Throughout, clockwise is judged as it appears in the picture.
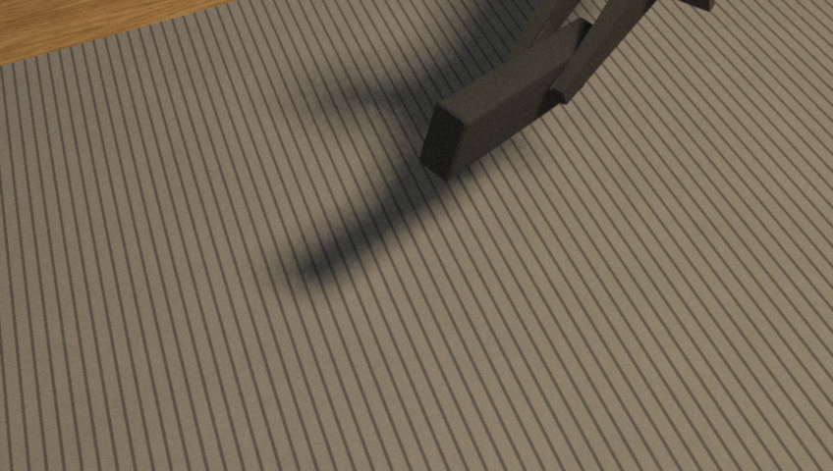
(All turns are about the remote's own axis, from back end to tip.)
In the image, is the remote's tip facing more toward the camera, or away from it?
Toward

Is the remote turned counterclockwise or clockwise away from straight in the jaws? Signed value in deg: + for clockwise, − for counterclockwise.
11.1
